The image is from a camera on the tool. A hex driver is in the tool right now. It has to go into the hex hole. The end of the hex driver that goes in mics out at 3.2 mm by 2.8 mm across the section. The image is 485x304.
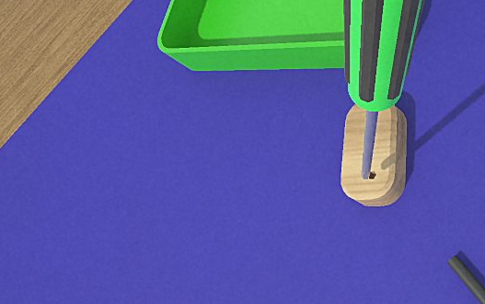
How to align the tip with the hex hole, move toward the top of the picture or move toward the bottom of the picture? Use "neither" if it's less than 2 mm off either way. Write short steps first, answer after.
Tip at [365, 175], hex hole at [372, 175]
Gap along the axis ≈ 8.4 mm
Pushed straight in, it lands at [375, 181]
Its miss has a component of 7.2 px toward the bottom of the picture
Scale that way ≈ 2.58 px/mm
Offset = 7.2 / 2.58 = 2.8 mm
Answer: up
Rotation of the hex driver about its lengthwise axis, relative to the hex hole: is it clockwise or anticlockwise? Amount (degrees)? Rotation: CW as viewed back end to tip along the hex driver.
Unclear from this view: probably between 11 degrees clockwise and 20 degrees anticlockwise. A closer look or another angle would help.
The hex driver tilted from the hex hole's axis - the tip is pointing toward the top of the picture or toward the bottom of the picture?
up
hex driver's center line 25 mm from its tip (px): [367, 157]
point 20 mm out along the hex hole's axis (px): [348, 159]
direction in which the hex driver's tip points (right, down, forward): [0.00, 0.44, 0.90]
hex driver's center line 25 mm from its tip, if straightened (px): [333, 154]
